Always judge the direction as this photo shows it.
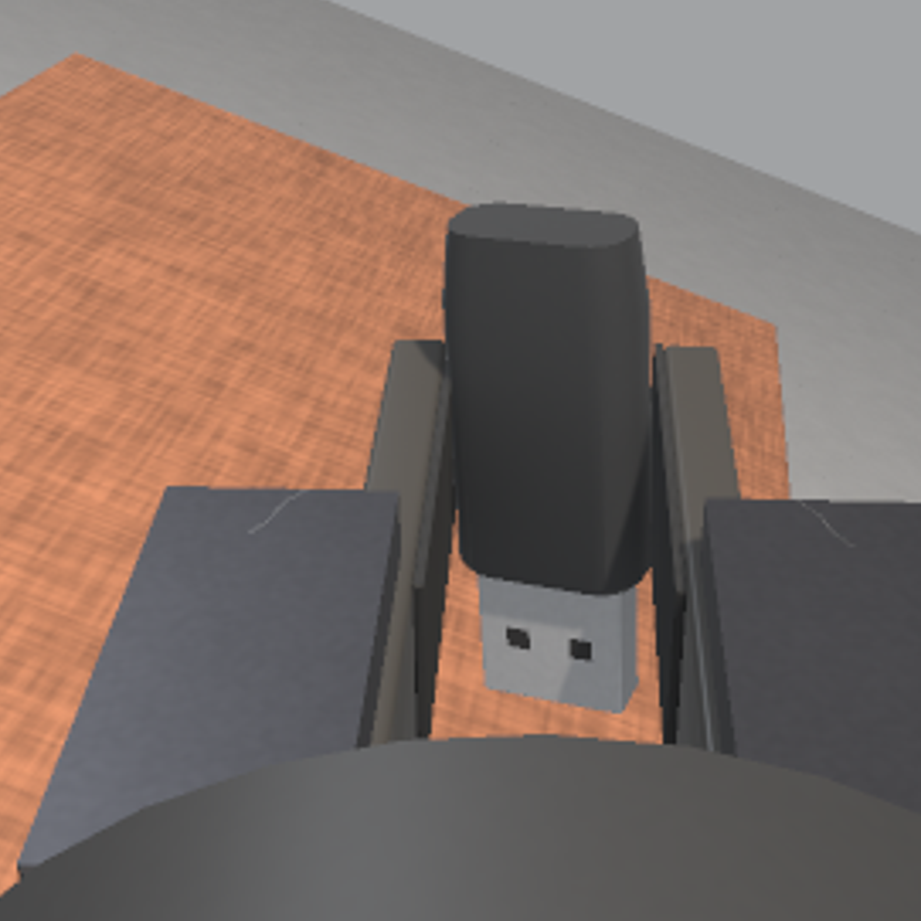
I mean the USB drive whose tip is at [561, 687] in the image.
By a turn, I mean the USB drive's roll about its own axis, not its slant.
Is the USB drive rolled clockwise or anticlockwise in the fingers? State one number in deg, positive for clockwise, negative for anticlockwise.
20
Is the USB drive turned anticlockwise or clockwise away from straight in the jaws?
clockwise
